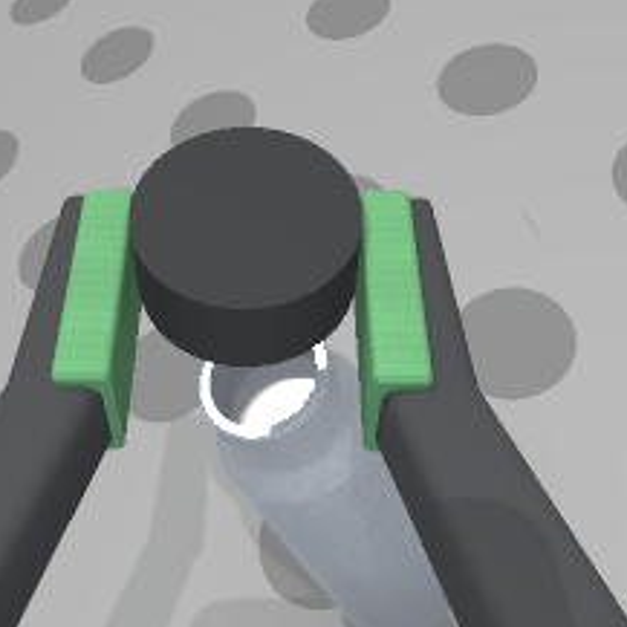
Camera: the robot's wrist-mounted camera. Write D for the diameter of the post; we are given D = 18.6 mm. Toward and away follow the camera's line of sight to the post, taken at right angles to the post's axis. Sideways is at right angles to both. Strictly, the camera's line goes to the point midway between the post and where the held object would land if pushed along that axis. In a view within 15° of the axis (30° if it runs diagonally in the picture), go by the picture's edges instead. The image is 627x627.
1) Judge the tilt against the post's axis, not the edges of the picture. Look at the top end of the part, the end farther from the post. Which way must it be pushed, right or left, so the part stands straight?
Left
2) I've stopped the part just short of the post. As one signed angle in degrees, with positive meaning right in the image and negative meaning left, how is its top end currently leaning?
17°
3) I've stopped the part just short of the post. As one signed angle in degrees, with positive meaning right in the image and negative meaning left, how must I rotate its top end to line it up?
-17°
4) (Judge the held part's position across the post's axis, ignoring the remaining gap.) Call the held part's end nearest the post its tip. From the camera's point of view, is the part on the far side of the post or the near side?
The near side
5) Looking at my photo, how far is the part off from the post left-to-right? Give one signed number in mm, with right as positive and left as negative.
+5.1 mm
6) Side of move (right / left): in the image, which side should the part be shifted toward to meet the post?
Left
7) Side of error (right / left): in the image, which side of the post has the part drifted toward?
Right
